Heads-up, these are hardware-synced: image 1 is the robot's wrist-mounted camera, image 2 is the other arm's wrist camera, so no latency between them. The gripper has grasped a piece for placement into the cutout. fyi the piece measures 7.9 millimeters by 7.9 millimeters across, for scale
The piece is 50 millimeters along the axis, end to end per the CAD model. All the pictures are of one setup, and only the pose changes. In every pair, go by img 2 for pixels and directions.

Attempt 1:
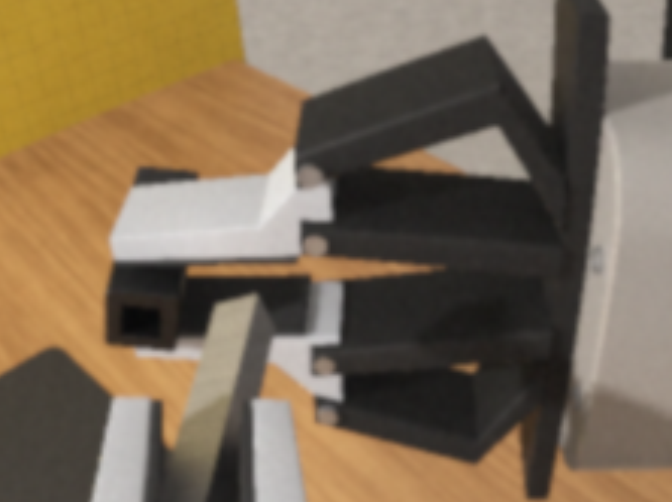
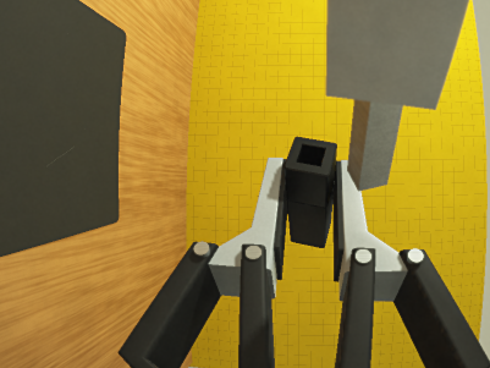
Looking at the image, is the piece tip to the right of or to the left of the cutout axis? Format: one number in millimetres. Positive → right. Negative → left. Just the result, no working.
+16.5

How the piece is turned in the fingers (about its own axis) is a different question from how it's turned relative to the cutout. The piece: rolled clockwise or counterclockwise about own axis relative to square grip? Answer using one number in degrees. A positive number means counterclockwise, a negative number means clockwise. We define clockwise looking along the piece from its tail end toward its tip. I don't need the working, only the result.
+27

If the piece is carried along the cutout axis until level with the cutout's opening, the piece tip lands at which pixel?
(359, 216)

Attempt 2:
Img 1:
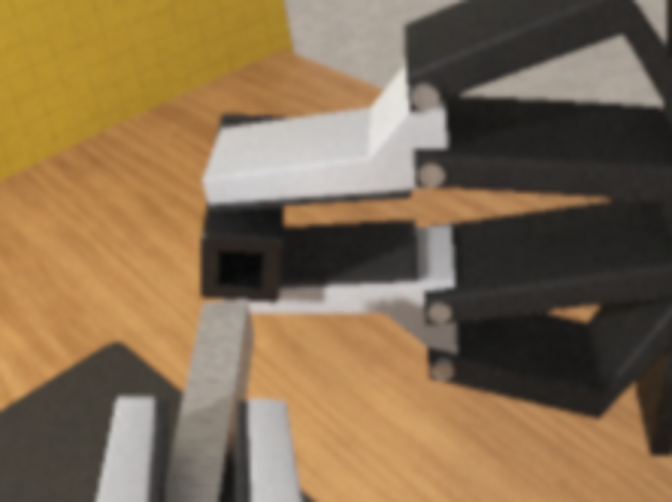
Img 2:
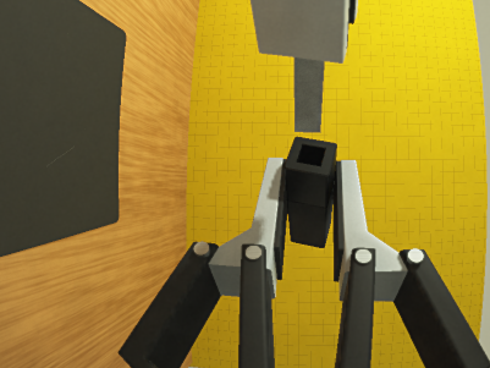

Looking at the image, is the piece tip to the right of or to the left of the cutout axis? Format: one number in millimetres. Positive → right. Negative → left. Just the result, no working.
-1.0

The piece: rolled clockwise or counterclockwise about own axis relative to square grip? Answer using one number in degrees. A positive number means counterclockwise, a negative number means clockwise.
+12

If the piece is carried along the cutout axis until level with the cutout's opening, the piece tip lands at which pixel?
(308, 151)

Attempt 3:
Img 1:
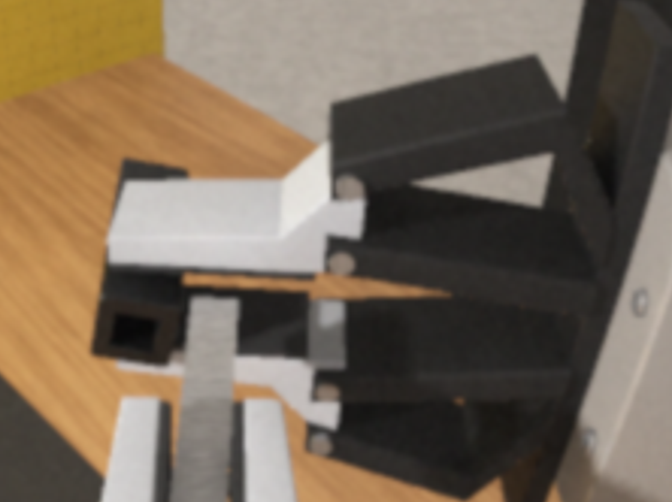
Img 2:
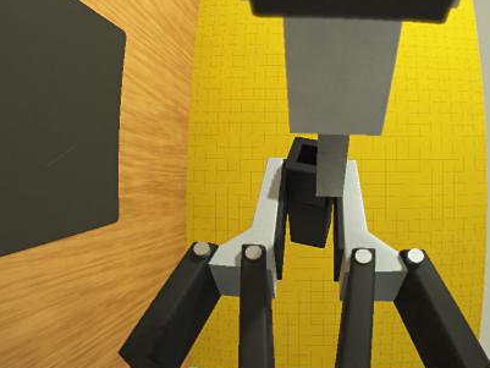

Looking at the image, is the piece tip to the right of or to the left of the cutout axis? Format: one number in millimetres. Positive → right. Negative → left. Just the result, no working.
+6.1

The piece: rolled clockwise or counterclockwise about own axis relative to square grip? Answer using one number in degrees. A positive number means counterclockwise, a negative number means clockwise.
0

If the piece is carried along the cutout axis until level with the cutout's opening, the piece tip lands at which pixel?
(329, 190)

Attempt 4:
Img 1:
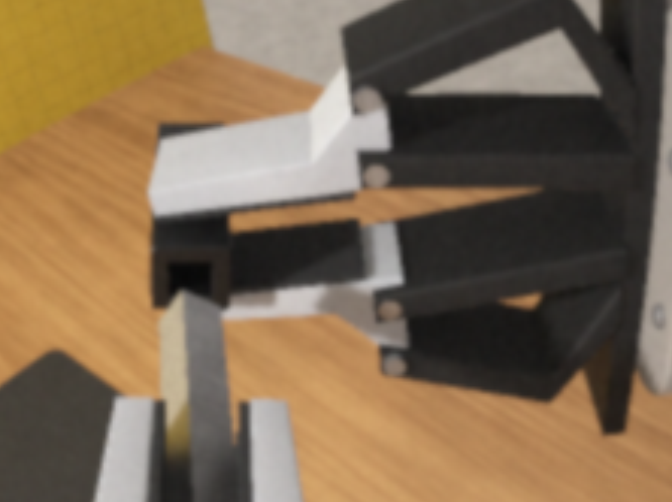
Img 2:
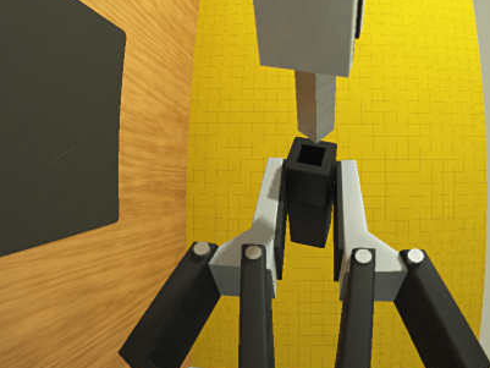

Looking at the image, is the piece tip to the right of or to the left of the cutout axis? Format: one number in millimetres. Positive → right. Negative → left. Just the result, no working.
+1.5

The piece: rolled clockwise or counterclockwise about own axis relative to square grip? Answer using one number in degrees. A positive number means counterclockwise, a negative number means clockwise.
-31

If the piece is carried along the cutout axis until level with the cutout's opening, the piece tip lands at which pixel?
(315, 155)
